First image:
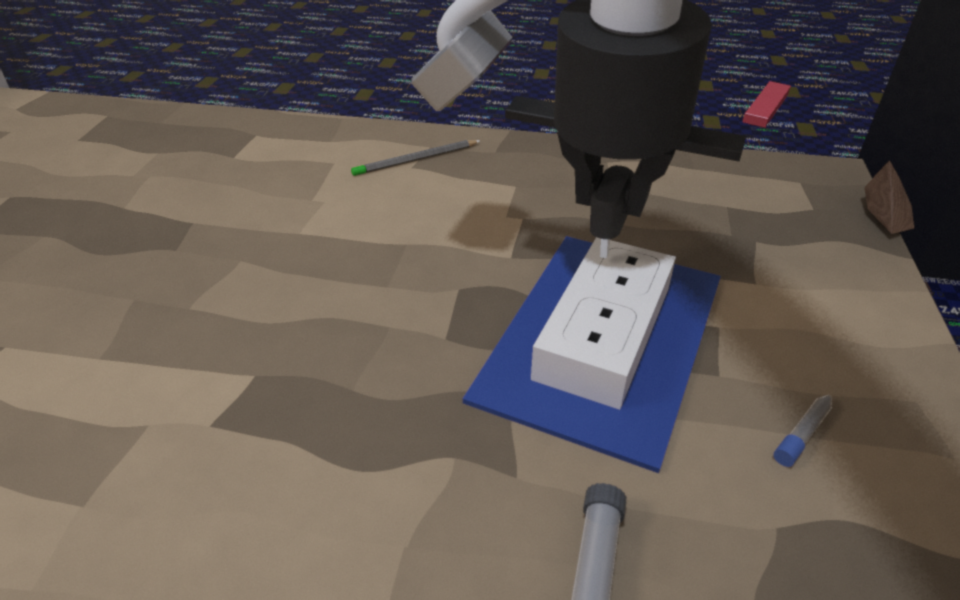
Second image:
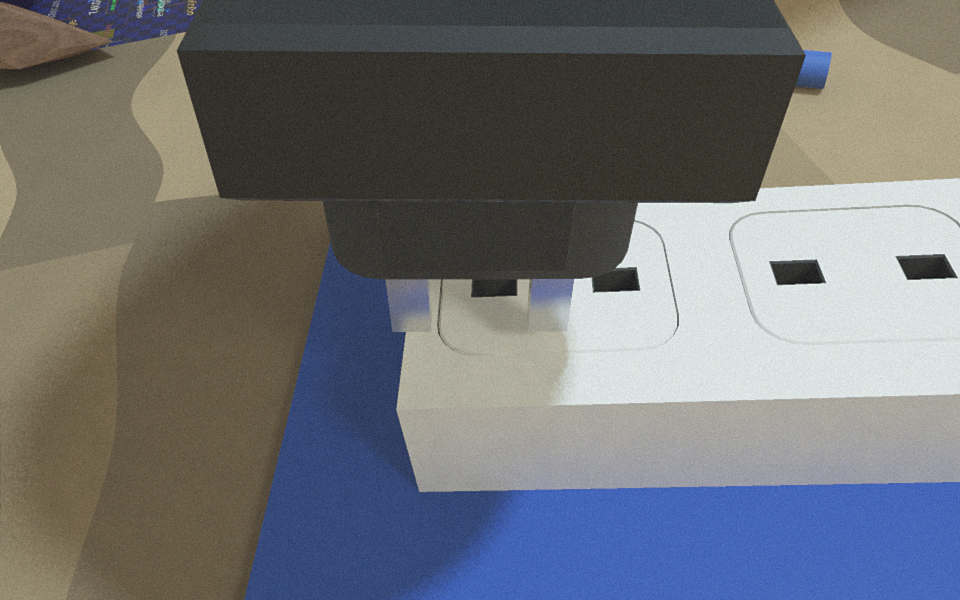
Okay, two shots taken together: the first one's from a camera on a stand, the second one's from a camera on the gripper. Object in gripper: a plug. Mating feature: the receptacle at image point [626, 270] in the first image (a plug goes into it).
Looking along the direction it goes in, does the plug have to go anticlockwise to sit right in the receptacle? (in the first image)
No
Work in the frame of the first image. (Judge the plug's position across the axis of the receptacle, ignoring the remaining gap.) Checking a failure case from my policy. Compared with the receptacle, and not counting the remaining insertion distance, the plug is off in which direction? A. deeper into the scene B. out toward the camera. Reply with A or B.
A
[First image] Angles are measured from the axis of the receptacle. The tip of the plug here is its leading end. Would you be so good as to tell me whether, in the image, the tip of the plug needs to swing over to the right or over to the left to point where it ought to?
It needs to swing 4° over to the left.
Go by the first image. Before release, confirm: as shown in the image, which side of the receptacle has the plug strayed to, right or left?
Left
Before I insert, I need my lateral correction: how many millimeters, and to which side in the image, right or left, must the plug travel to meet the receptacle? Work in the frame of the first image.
13.0 mm, right
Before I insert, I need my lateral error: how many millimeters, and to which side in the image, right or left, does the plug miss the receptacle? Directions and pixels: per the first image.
13.0 mm, left
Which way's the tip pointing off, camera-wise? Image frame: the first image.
Away from the camera.
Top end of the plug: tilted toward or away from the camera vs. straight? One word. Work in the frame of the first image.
toward
